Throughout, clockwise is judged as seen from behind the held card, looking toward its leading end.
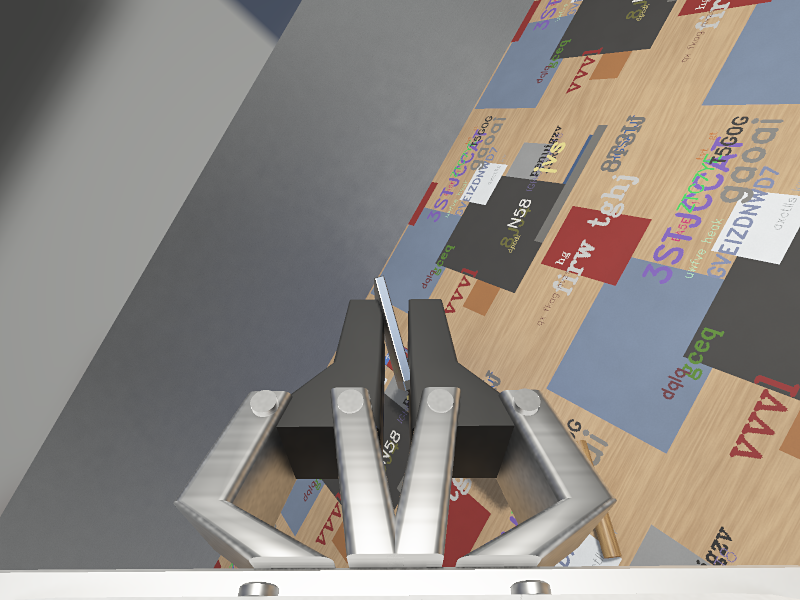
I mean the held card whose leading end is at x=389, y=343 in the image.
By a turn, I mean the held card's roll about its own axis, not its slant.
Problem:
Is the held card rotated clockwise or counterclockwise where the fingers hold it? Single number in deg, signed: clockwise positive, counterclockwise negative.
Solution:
-15
